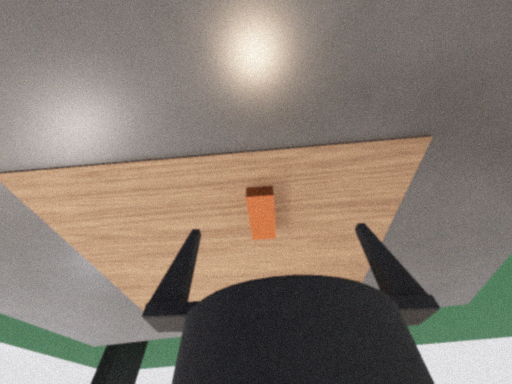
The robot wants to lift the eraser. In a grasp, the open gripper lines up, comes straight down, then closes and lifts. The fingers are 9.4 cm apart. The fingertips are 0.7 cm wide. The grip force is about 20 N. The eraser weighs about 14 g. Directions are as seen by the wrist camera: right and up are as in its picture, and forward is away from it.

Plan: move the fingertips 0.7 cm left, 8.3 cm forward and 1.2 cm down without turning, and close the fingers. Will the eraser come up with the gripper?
Yes
